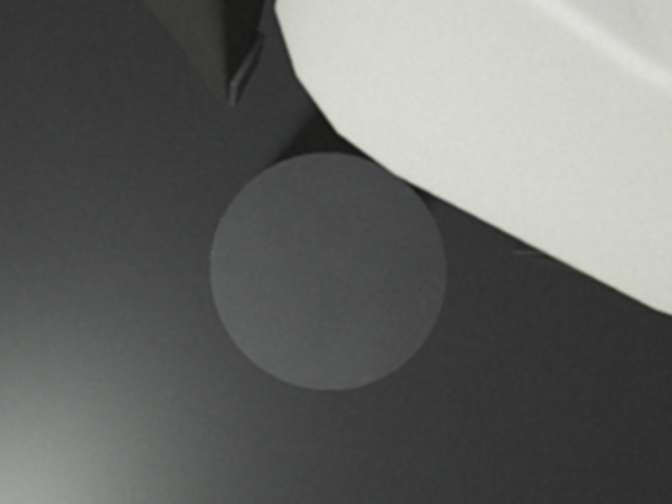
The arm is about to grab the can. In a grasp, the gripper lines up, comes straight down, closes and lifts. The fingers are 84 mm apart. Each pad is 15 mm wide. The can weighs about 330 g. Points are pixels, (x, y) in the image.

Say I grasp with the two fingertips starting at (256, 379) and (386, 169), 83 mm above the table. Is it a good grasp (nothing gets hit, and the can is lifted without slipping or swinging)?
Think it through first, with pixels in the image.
Way in: clear.
The fingers overlap it by 39 mm from their tips.
Width at the pads: 65 mm
Once gripped, the pads press on it head-on.
Weight: about 330 g
Center of mass: (300, 264), 5 mm horizontally from the middle of where it's gripped
The pads can hold that.
Answer: Yes
